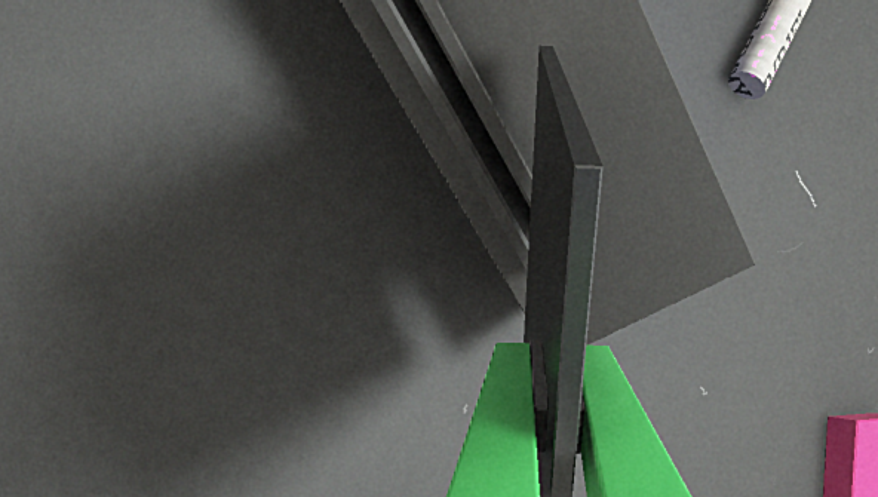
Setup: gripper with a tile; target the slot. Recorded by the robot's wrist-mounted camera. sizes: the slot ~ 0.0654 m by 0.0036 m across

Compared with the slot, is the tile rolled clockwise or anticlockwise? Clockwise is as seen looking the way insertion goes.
clockwise

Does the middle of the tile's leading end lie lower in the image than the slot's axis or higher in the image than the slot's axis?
lower

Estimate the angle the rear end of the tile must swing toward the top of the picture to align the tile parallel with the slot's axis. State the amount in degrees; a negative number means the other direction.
0

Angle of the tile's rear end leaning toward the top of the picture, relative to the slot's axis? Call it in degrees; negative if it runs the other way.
0

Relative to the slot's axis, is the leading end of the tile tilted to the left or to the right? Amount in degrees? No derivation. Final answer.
0 deg

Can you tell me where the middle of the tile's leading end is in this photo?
(535, 223)

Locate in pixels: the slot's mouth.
(463, 108)

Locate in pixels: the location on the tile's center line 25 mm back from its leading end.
(540, 271)

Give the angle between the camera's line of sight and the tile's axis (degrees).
18

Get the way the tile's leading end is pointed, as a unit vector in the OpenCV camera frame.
[0.02, -0.46, 0.89]

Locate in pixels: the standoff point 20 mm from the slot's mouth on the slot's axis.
(457, 131)

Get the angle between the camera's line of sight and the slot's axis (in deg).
11

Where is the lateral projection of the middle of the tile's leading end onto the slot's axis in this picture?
(462, 110)

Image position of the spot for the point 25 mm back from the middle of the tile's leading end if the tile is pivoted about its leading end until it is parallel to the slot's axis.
(540, 270)

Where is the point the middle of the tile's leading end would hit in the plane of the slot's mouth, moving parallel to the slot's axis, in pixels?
(535, 219)
